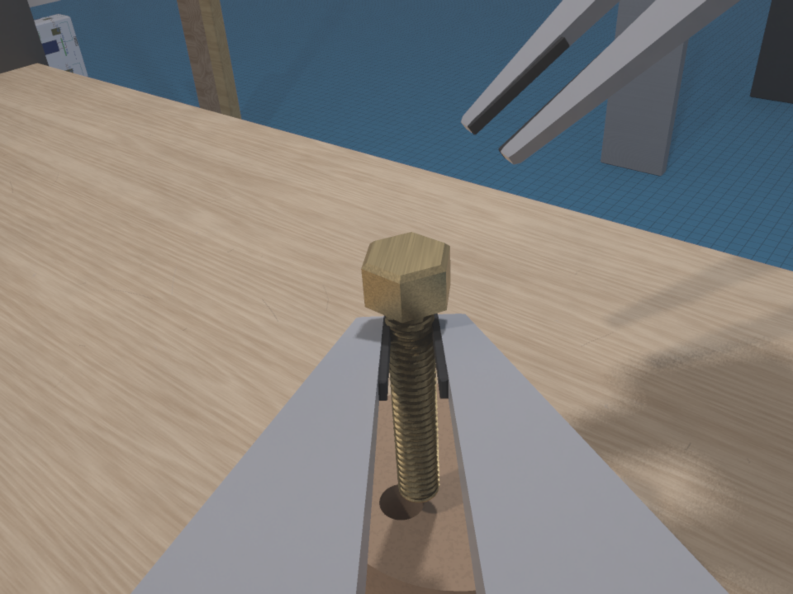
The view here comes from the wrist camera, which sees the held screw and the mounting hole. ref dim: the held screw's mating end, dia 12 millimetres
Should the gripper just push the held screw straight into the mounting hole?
No. Move the held screw 5.2 mm left and 1.2 mm away from the camera. Then push it straight in.
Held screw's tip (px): (418, 487)
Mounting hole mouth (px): (401, 501)
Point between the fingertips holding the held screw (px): (411, 321)
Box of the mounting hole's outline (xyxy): [379, 484, 424, 520]
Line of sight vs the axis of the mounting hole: 39 degrees
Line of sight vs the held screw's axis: 40 degrees
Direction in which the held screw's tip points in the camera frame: [0.05, 0.82, 0.57]
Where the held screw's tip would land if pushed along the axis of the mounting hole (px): (419, 503)
